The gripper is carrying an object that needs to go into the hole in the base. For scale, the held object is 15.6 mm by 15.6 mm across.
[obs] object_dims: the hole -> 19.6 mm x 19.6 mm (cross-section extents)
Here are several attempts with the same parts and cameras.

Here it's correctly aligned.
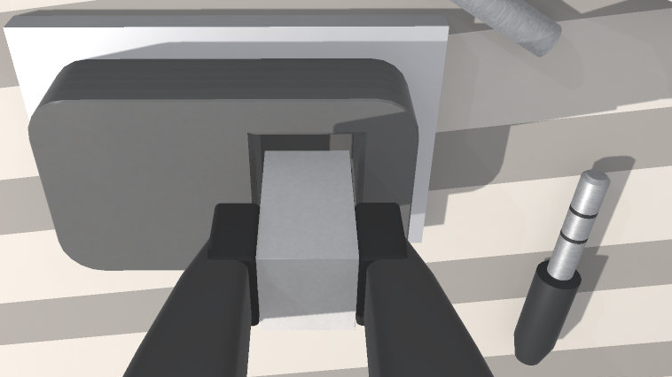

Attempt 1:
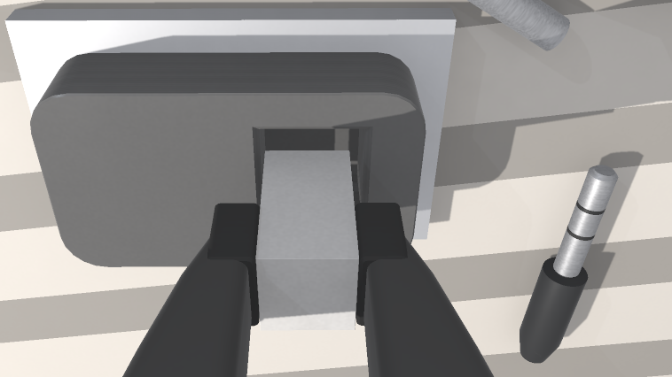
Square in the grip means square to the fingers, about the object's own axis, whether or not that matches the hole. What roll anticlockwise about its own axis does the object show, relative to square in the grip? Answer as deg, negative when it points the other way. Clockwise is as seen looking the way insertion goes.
0
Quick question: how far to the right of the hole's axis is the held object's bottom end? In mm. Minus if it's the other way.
-1
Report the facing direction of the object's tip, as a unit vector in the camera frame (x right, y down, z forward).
[0.00, -0.62, 0.78]

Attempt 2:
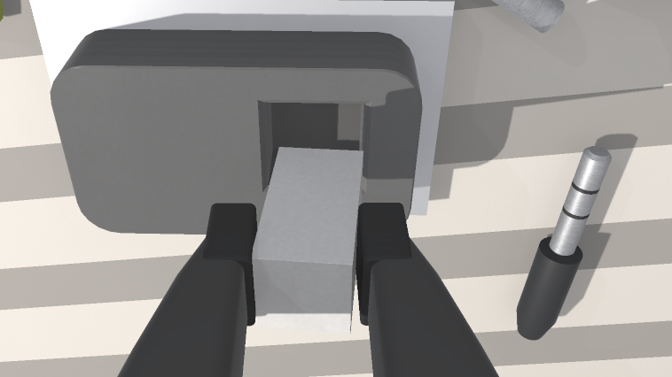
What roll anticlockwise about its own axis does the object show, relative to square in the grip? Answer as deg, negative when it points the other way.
+1
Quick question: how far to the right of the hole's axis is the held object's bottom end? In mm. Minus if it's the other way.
+2
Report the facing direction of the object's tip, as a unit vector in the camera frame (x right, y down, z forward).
[0.11, -0.64, 0.76]

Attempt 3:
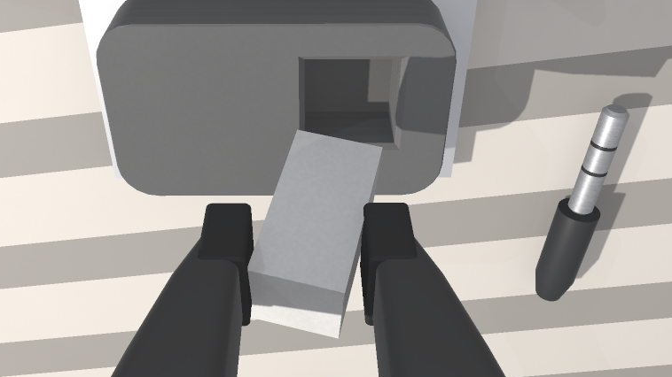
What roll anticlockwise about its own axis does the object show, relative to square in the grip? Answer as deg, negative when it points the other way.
-2
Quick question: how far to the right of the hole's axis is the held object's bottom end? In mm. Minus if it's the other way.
-4
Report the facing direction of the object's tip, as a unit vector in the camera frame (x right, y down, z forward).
[0.25, -0.79, 0.56]

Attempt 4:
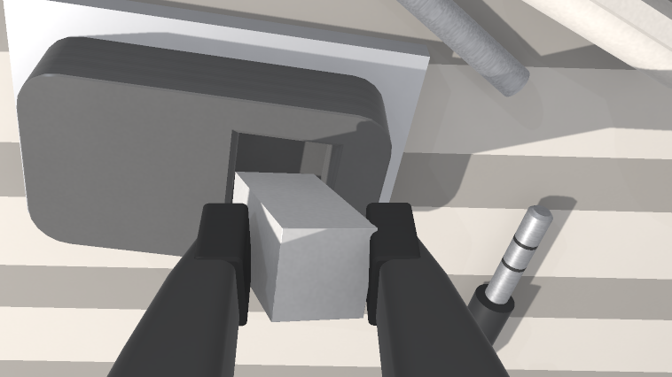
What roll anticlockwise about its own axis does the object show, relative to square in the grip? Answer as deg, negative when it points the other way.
-7
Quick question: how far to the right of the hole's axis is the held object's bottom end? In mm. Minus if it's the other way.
-2
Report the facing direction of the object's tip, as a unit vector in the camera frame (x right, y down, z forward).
[-0.32, -0.35, 0.88]

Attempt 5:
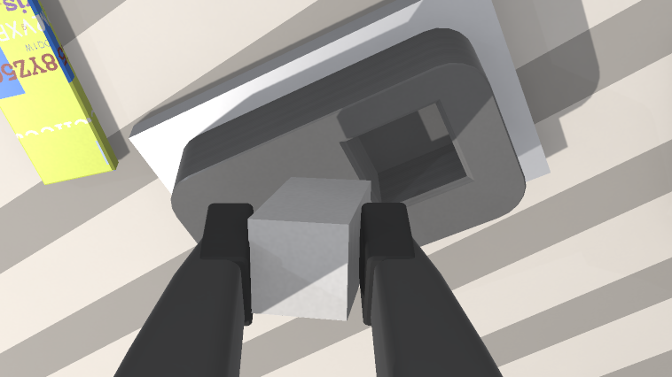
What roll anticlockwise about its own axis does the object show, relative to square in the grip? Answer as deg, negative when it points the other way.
0
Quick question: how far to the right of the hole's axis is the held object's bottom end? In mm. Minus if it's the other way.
-17
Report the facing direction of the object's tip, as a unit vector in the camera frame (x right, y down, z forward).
[0.19, -0.28, 0.94]

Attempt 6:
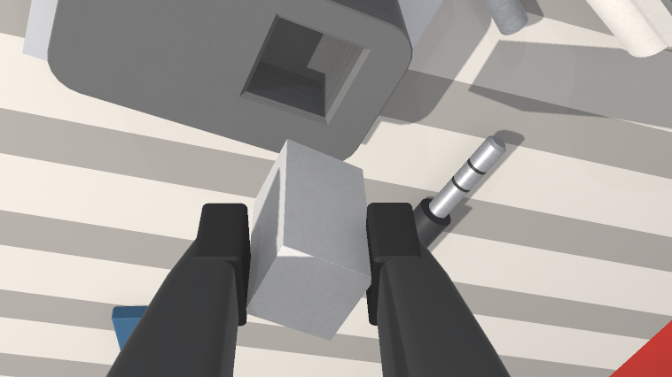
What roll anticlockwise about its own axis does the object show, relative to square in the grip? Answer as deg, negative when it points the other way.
-25
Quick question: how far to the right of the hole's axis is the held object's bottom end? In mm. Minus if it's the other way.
-1
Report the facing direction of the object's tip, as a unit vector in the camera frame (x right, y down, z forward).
[0.00, -0.62, 0.79]

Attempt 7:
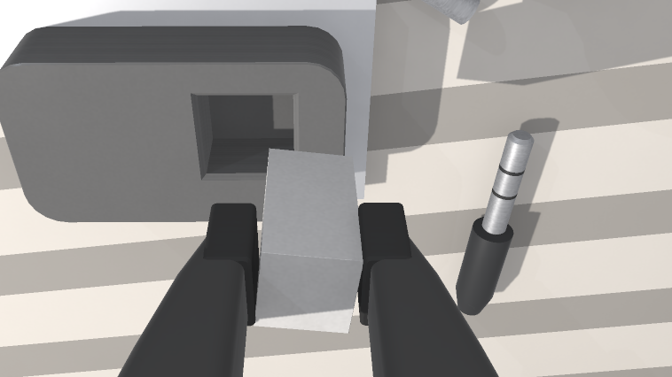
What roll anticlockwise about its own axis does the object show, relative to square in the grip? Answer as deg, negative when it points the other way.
-7
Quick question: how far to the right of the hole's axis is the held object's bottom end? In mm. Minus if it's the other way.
+12
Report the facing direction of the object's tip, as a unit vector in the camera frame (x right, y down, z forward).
[-0.01, -0.60, 0.80]
